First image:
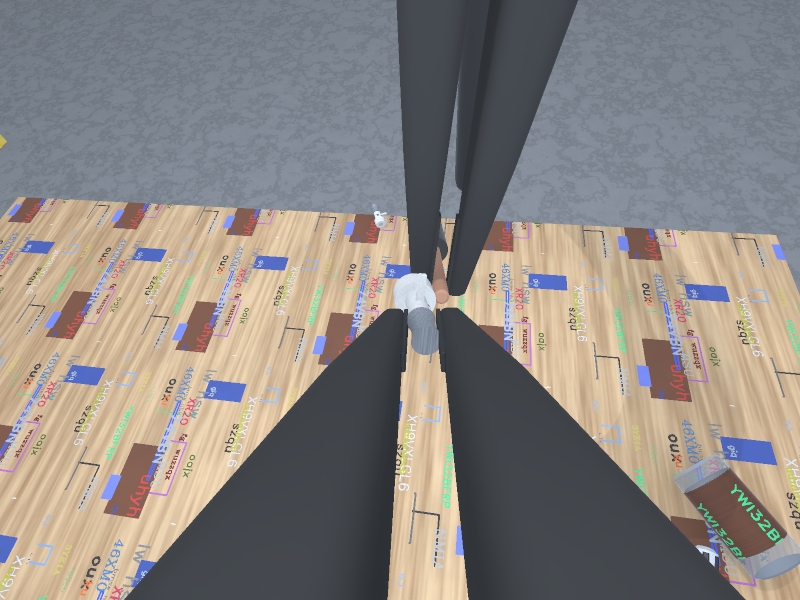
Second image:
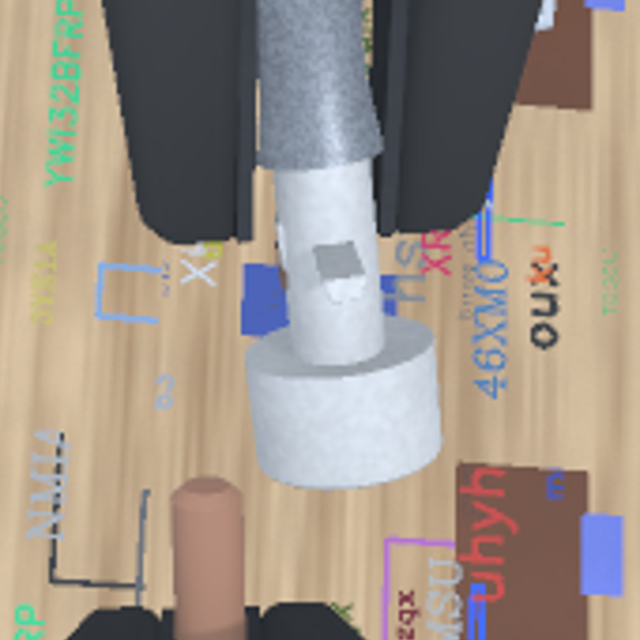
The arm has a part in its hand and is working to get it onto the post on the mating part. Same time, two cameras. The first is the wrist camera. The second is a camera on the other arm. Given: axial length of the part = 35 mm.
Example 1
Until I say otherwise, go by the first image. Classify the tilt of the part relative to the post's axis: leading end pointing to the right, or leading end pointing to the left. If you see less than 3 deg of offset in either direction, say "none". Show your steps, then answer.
Leading end at (412, 291)
30 mm back along its center line: (424, 332)
If it were straight, that would be at (413, 332)
The difference has a component of 10.6 px to the right
At about 3.48 px/mm, that's 10.6 / 3.48 = 3.0 mm
Its rear end leans asin(3.0 / 30) = 6° that way, so its leading end points to the left
Answer: Left
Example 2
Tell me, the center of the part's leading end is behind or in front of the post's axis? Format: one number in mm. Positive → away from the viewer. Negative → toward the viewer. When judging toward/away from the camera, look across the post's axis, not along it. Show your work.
The first image: leading end at (412, 291), post at (441, 297)
The second image: leading end at (349, 454), post at (206, 485)
Let g be the gap along the axis, d the offset away from the first image's camera, and s the offset to the right in the first image
s ≈ -9.9 mm
In the first image it looks -3.8 mm out along the axis: 0.42 g + 0.91 d + 0.07 s = -3.8
In the second image it looks 2.0 mm out along the axis: 0.93 g + 0.37 d - 0.07 s = 2.0
Solving: g = 3.4 mm, d = -5.0 mm
Answer: -5.0
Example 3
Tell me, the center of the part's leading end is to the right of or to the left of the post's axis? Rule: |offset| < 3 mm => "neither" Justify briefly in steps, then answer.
Leading end at (412, 291), post at (441, 297)
Gap along the axis ≈ 3.4 mm
Pushed straight on, it lands at (412, 287)
Its miss has a component of 27.8 px to the left
Scale that way ≈ 2.79 px/mm
Offset = 27.8 / 2.79 = 10.0 mm
Answer: Left
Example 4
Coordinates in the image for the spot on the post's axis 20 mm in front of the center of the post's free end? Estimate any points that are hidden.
(445, 323)
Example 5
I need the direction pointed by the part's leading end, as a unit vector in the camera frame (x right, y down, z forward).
[-0.08, -0.41, 0.91]
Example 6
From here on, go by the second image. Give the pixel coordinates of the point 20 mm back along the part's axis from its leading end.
(323, 189)
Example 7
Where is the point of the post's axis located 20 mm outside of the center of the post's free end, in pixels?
(199, 229)
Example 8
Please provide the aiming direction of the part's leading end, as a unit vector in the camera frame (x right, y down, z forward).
[0.14, 0.89, 0.43]
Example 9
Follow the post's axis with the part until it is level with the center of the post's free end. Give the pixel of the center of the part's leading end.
(348, 496)
